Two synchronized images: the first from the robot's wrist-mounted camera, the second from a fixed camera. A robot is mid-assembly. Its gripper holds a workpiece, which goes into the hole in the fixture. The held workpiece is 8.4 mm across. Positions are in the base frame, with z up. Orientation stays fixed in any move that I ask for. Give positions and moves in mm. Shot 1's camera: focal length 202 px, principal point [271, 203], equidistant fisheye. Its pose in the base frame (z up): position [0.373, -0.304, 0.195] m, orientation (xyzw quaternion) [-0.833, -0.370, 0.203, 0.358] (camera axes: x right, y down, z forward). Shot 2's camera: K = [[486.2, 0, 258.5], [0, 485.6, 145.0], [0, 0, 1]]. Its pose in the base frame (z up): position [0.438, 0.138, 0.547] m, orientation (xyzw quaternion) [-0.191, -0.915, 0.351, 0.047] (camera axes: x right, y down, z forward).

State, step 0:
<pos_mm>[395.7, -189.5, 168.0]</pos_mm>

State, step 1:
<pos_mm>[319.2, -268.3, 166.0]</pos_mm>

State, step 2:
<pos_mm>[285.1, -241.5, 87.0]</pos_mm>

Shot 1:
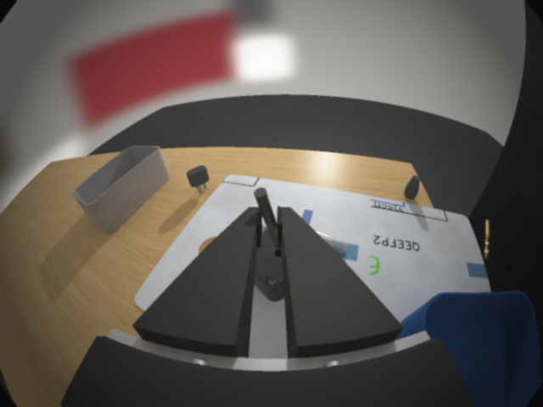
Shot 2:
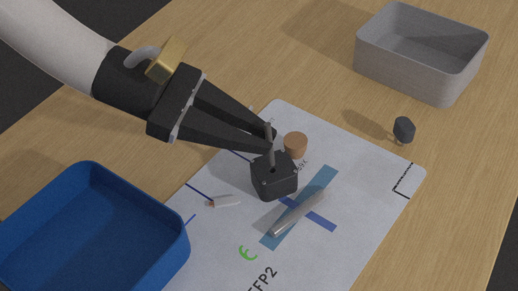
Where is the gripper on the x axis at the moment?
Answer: 285.1
